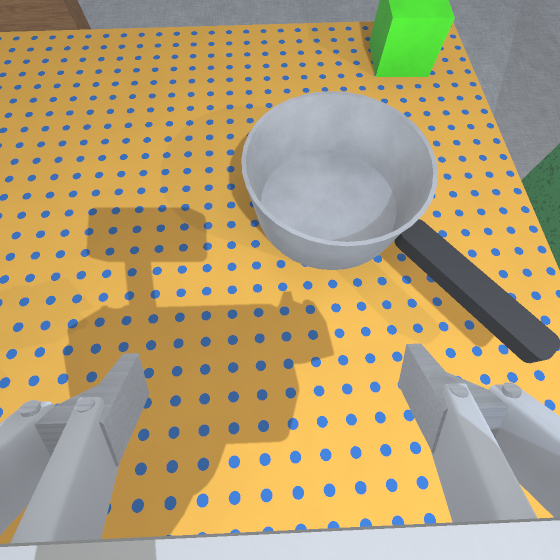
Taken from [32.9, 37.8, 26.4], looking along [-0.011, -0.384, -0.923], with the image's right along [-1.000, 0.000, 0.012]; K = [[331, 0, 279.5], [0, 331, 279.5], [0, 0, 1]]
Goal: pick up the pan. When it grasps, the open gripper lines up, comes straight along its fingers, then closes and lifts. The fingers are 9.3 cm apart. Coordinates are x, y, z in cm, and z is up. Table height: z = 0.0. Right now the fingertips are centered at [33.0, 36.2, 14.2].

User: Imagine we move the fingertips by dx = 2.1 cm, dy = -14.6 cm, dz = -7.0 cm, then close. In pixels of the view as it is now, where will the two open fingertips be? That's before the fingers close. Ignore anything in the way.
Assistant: [181, 177] and [310, 174]

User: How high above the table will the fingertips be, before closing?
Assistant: 7.1 cm

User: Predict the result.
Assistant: The fingers miss it, and close on air.
